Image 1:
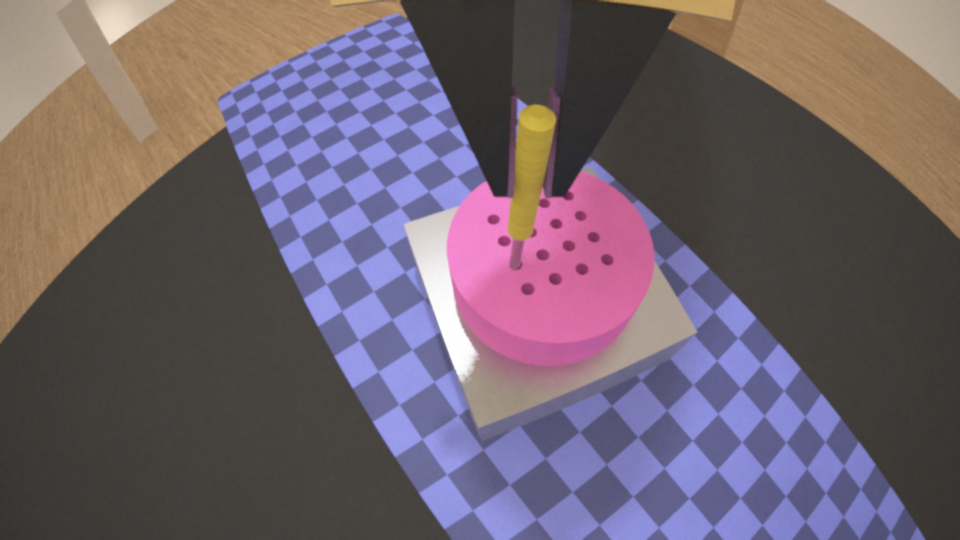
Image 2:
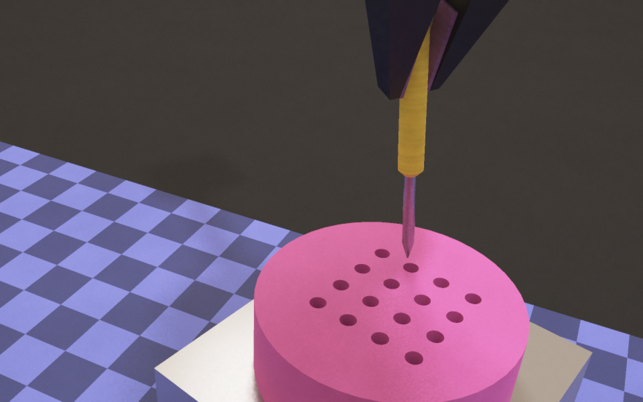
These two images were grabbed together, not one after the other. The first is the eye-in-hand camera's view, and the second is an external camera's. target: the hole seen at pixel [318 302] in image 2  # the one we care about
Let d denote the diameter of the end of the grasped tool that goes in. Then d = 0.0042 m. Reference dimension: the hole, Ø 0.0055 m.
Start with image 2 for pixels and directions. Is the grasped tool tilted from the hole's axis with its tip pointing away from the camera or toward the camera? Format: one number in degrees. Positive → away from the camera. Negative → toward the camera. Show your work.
Tip at x=407, y=257
50 mm back along its center line: x=412, y=123
If it were straight, that would be at x=427, y=128
The difference has a component of 5.0 px away from the camera
At about 1.37 px/mm, that's 5.0 / 1.37 = 3.6 mm
Its top leans asin(3.6 / 50) = 4° that way, so its tip points toward the camera
Answer: -4

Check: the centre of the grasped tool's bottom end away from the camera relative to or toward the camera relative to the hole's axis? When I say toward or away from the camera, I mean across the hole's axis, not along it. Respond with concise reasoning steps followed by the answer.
Image 2: tip at x=407, y=257, hole at x=318, y=302
Image 1: tip at x=513, y=270, hole at x=607, y=259
Let g be the gap along the axis, d the offset away from image 2's camera, and s the offset to the right in image 2
s ≈ 27.9 mm
In image 2 it looks 17.8 mm out along the axis: 0.76 g + 0.65 d - 0.05 s = 17.8
In image 1 it looks -17.8 mm out along the axis: 0.56 g - 0.81 d + 0.15 s = -17.8
Solving: g = 1.3 mm, d = 28.0 mm
Answer: Away

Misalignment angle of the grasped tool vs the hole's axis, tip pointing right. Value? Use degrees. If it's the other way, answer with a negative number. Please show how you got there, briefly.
Tip at x=407, y=257
50 mm back along its center line: x=412, y=123
If it were straight, that would be at x=427, y=128
The difference has a component of 14.9 px left
At about 3.2 px/mm, that's 14.9 / 3.2 = 4.7 mm
Its top leans asin(4.7 / 50) = 5° that way, so its tip points right
Answer: +5

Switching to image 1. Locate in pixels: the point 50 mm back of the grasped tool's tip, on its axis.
x=524, y=203

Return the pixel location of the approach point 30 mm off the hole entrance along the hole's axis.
x=624, y=216

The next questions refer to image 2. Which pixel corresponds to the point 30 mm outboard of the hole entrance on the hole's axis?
x=323, y=225

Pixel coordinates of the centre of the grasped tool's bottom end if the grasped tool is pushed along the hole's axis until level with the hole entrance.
x=406, y=261

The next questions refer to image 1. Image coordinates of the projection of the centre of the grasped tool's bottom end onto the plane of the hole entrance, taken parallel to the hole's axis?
x=513, y=272
